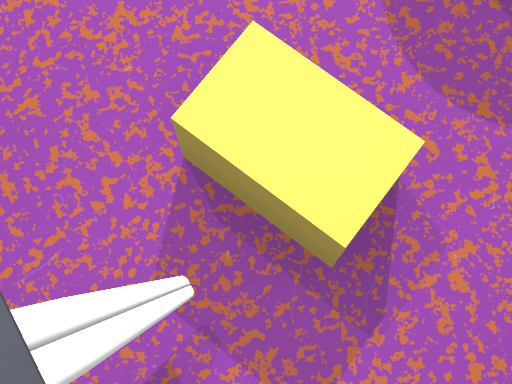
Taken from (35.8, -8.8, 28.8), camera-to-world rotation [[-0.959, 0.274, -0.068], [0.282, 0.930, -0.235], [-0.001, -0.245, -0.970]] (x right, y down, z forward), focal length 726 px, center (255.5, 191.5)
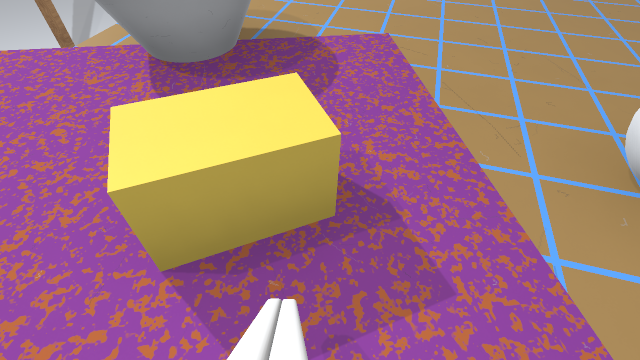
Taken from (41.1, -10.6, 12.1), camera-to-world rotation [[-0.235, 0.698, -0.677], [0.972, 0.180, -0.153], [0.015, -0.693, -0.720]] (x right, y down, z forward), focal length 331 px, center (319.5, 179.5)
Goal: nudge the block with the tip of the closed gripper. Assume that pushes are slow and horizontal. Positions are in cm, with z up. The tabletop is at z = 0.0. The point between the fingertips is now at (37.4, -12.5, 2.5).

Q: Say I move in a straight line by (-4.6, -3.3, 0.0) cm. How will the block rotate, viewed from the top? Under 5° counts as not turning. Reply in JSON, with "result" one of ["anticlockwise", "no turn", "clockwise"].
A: {"result": "no turn"}

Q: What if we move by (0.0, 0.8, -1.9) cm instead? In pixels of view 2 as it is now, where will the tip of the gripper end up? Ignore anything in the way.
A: (308, 335)

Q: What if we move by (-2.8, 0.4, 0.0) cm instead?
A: (316, 232)

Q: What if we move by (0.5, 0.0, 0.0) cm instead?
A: (278, 321)

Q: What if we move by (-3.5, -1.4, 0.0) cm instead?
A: (274, 208)

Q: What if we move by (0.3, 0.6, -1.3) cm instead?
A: (301, 336)

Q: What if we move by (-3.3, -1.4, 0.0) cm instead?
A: (275, 210)

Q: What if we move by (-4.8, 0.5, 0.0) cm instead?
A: (333, 191)
